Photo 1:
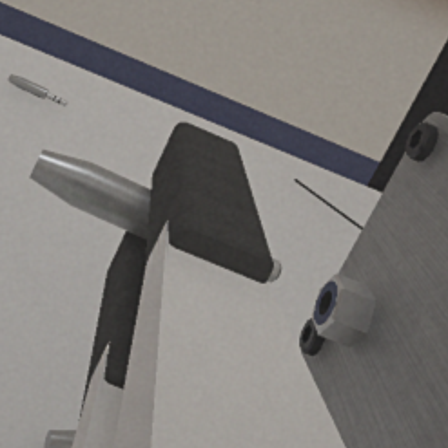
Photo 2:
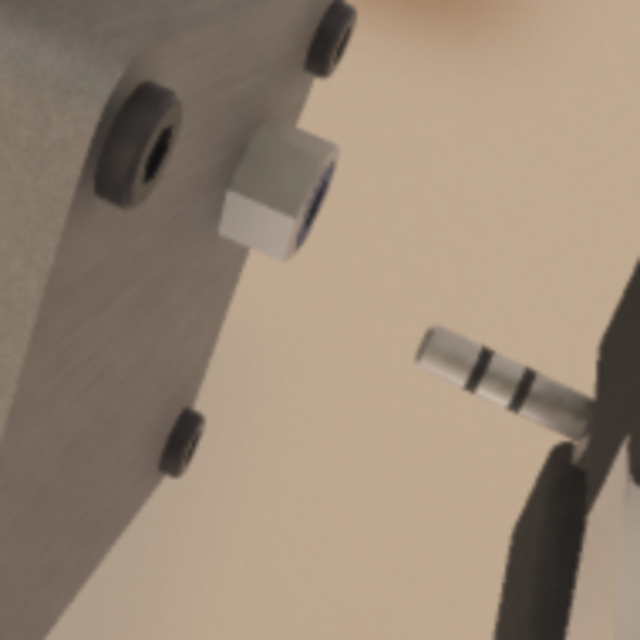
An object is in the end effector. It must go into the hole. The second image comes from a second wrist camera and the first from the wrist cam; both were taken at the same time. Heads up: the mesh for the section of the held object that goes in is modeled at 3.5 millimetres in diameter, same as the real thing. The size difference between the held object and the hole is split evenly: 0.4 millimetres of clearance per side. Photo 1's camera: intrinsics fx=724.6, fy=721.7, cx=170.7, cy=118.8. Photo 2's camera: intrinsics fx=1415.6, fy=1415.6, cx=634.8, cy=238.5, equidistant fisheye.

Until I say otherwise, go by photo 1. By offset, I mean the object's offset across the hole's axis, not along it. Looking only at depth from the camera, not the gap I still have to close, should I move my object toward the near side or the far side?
Toward the far side.
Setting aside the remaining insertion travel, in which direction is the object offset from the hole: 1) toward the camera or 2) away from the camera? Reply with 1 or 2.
1
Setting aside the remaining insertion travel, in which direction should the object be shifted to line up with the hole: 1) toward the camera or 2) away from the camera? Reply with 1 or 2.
2
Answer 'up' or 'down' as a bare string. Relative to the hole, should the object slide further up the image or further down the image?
down
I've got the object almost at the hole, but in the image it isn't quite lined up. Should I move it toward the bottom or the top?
bottom
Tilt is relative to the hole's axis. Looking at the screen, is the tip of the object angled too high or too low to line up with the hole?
Too low
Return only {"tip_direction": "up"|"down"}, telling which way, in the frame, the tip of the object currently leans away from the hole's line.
{"tip_direction": "down"}
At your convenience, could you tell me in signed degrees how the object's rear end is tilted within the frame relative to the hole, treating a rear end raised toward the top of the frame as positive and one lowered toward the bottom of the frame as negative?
+2°
